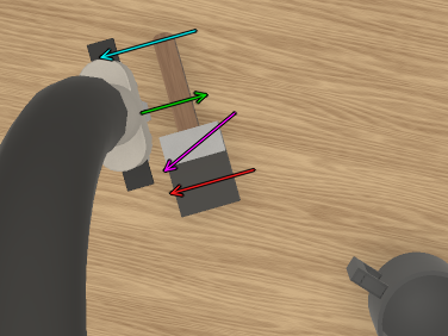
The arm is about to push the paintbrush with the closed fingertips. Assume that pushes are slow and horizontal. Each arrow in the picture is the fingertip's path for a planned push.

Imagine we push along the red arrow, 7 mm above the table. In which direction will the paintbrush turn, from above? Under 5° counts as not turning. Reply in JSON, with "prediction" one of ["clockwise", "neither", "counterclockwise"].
{"prediction": "clockwise"}
